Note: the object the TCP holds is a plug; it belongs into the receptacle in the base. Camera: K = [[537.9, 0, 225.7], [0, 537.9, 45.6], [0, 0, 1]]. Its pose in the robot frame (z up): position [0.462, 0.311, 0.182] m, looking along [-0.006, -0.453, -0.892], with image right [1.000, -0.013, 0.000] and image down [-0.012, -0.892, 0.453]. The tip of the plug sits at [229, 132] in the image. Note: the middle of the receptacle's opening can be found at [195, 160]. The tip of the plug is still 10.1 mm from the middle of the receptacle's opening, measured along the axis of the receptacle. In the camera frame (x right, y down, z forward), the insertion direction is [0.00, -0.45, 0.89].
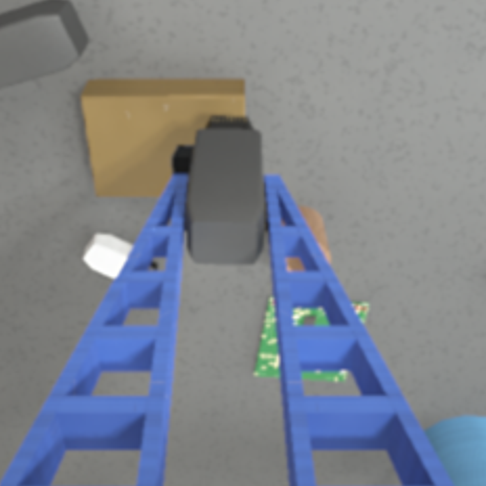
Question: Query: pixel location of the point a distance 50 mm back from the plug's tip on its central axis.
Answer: [224, 235]
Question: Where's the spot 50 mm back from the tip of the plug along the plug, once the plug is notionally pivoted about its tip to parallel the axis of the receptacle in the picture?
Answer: [230, 239]
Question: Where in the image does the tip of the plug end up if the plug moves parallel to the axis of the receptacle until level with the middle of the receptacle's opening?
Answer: [229, 116]
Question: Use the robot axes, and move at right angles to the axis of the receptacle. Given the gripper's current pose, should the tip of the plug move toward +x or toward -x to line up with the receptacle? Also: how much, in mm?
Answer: -x, 13.6 mm
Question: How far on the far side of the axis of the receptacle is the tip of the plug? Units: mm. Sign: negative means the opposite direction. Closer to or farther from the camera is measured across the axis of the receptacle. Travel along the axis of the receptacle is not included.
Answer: -21.6
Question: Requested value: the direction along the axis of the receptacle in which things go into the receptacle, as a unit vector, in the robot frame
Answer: [0.00, 0.00, -1.00]
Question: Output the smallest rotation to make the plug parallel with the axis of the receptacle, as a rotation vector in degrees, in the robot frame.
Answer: [2, 2, 0]
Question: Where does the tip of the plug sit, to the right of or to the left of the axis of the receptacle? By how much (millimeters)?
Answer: right, 12.4 mm
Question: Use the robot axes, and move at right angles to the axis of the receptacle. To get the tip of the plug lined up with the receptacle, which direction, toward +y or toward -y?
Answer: -y
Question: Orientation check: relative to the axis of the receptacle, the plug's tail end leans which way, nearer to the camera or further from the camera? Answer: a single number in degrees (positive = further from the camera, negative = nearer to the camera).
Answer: -2
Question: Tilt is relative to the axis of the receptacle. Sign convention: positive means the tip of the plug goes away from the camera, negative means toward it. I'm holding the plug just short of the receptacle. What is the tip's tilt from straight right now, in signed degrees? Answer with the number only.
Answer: 2
